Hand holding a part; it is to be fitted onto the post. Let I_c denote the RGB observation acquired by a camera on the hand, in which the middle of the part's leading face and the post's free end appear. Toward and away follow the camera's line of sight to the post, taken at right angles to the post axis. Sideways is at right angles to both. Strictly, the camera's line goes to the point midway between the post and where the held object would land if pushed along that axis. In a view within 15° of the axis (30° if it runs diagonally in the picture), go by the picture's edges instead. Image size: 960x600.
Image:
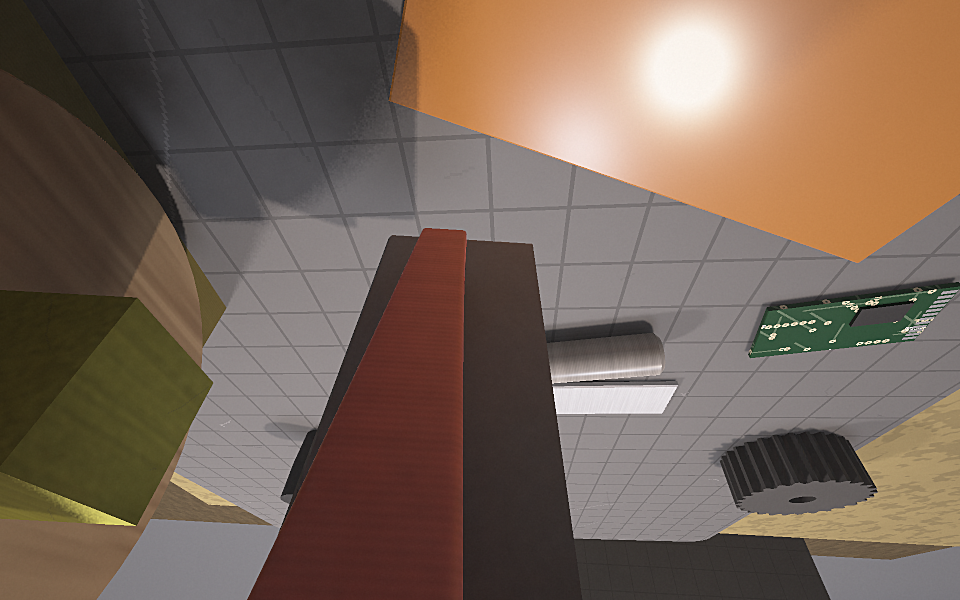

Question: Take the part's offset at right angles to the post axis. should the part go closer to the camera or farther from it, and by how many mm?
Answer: farther from the camera, 3.2 mm
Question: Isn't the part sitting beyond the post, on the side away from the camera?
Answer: No
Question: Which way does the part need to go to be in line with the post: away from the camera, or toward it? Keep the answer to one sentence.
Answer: It needs to go away from the camera.
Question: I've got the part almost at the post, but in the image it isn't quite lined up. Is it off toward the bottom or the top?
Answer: bottom
